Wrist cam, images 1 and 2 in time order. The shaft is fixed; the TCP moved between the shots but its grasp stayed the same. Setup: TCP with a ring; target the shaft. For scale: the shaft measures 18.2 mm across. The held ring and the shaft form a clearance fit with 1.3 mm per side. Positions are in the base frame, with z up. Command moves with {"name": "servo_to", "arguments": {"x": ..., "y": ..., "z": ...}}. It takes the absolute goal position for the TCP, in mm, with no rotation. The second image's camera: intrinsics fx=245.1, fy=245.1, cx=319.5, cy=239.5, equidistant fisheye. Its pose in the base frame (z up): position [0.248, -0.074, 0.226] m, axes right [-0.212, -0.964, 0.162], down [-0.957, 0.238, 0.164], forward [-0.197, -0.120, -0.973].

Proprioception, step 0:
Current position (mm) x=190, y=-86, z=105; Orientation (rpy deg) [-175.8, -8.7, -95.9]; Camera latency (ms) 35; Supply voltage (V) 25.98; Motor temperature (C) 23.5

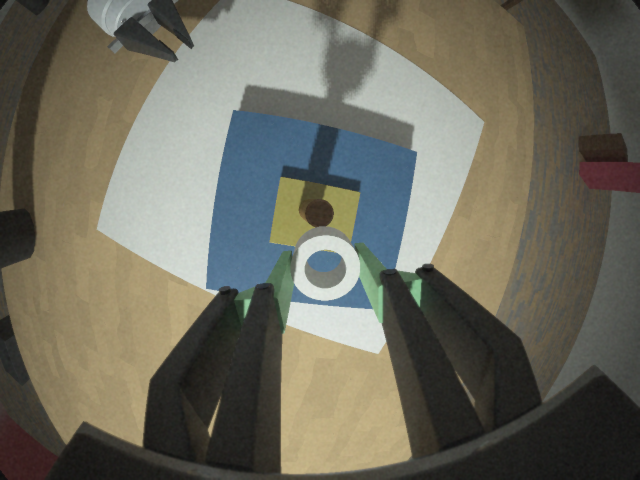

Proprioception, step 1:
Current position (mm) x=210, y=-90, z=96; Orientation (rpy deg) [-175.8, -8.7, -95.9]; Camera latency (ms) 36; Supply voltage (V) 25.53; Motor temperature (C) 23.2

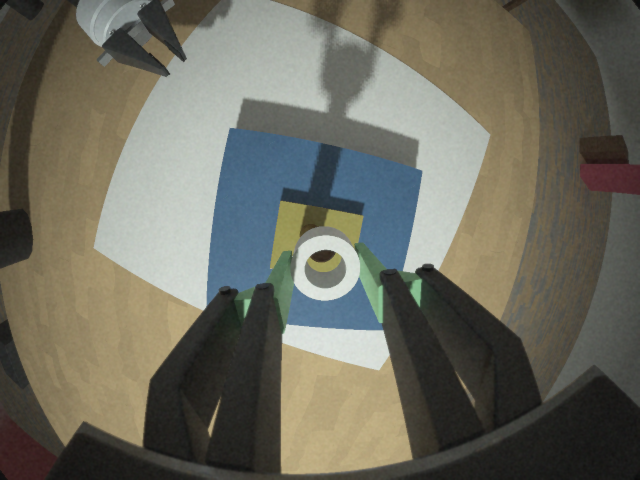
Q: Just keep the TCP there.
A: {"name": "servo_to", "arguments": {"x": 210, "y": -90, "z": 96}}
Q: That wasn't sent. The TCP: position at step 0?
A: x=190, y=-86, z=105
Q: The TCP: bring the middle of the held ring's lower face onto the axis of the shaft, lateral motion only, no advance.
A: {"name": "servo_to", "arguments": {"x": 213, "y": -91, "z": 96}}
